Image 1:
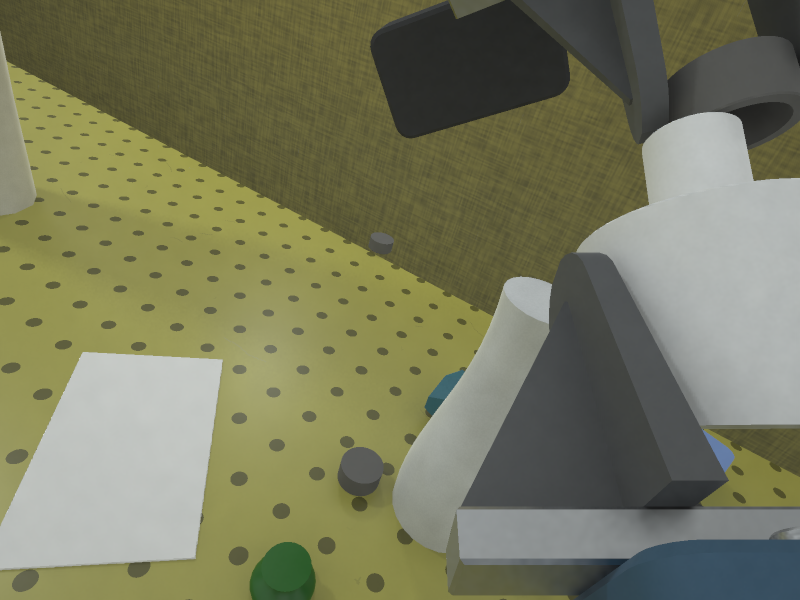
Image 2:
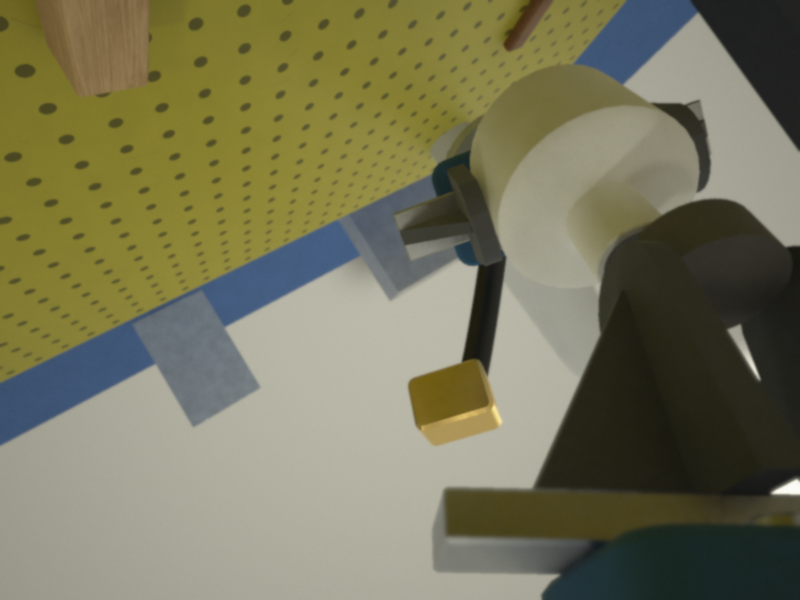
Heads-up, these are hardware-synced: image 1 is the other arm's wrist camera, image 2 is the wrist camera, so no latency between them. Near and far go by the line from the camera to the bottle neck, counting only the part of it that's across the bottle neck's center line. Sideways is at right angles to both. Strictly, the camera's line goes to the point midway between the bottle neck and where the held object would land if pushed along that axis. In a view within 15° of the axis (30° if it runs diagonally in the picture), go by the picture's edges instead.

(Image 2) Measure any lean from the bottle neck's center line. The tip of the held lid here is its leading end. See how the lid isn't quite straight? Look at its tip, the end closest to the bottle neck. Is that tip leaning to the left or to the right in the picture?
Right
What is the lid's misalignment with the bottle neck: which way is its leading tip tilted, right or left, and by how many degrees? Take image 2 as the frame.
Right, 5 degrees
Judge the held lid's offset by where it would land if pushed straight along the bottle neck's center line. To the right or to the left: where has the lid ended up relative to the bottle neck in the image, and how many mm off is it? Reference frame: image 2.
To the right, 7.3 mm
